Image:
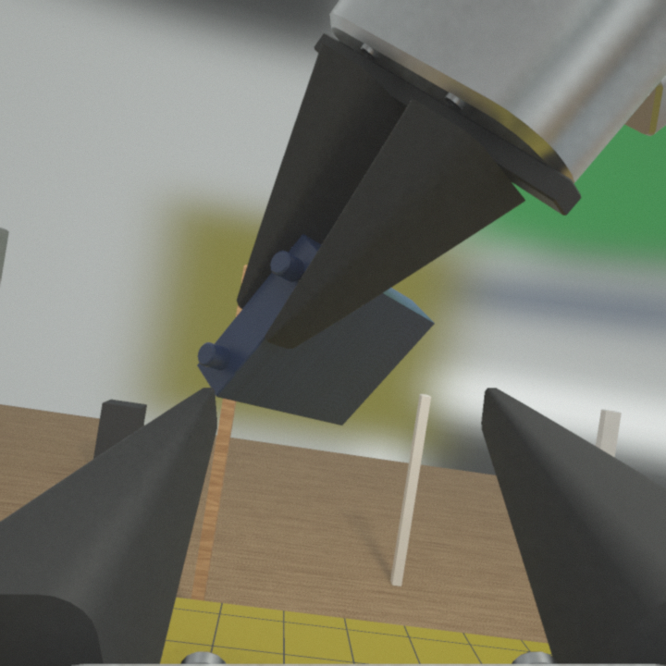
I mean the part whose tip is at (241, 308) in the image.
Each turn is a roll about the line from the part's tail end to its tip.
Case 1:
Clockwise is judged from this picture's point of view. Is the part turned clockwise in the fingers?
yes
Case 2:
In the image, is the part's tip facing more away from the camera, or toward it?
toward
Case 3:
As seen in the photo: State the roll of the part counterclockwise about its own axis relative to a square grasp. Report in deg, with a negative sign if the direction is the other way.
-2
